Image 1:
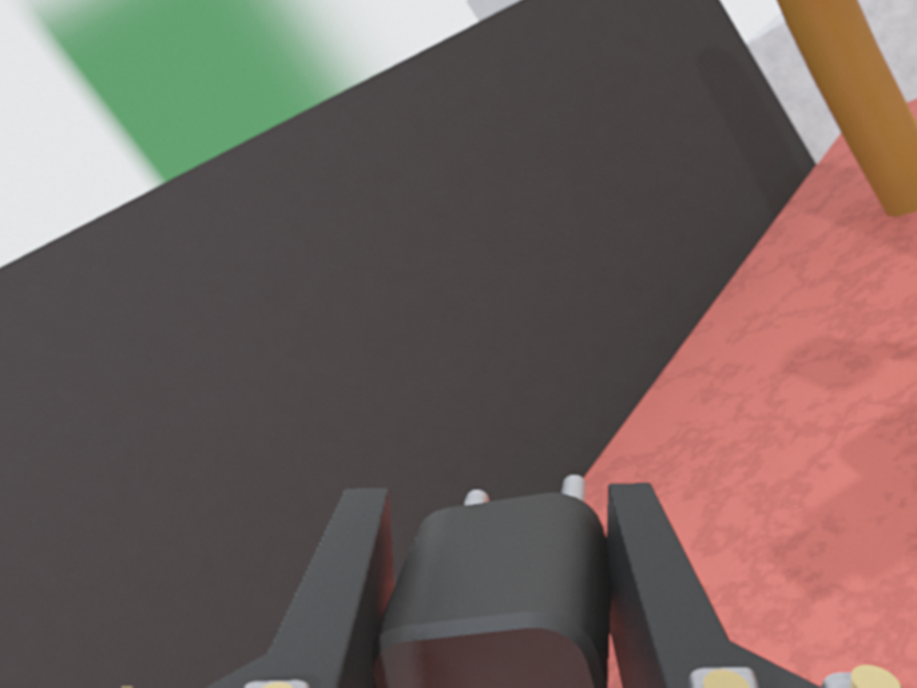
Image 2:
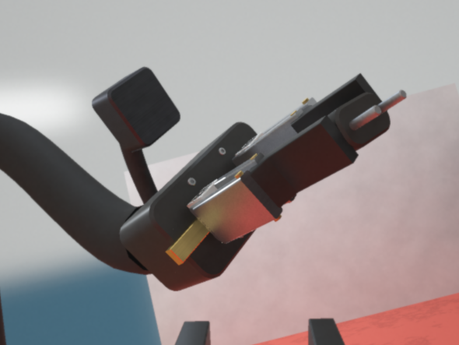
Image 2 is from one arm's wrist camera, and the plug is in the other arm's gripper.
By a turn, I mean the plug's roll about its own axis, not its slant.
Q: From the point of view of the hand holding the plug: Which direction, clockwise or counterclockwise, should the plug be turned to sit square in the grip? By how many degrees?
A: 14 degrees clockwise

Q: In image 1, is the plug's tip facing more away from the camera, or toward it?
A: away

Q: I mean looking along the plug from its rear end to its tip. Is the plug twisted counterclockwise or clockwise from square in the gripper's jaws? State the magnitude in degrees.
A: 14 degrees counterclockwise

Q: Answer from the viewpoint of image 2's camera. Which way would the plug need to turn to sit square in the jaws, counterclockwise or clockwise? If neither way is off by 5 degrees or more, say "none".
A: counterclockwise

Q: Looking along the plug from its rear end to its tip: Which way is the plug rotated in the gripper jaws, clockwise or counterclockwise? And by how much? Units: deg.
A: 14 degrees counterclockwise
